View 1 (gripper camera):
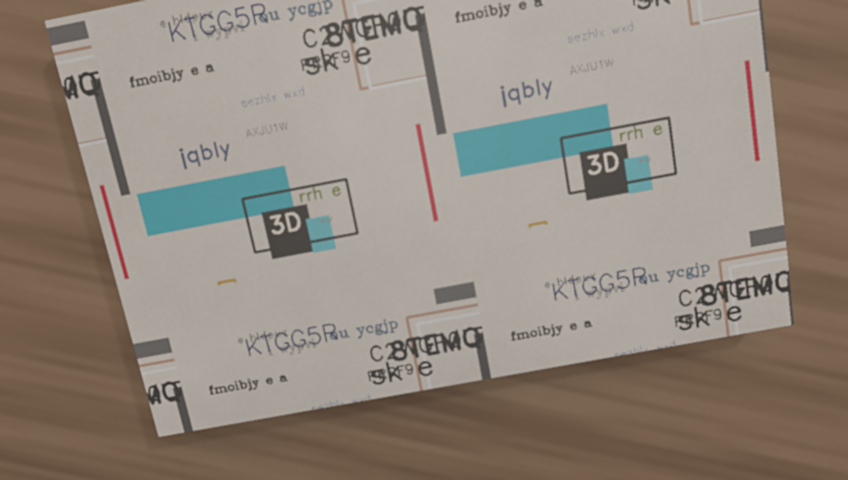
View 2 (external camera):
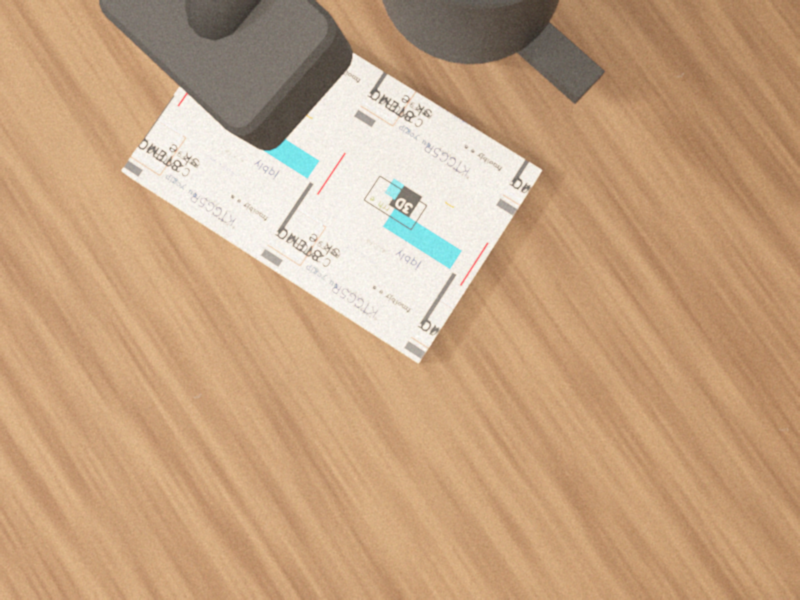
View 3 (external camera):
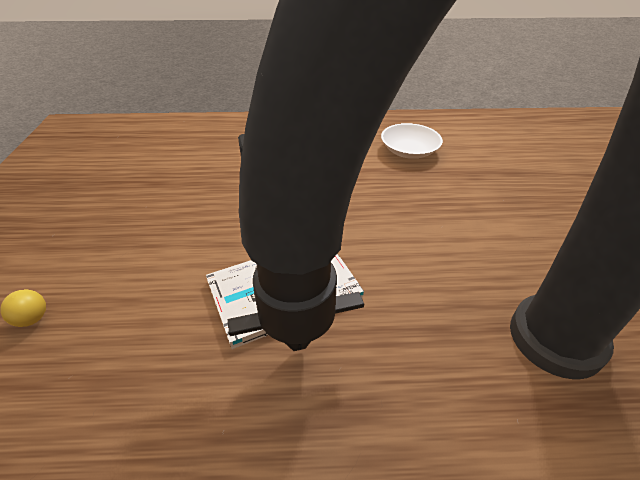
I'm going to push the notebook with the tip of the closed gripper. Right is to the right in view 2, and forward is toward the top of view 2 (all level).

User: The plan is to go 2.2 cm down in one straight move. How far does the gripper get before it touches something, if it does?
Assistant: About 0.6 cm
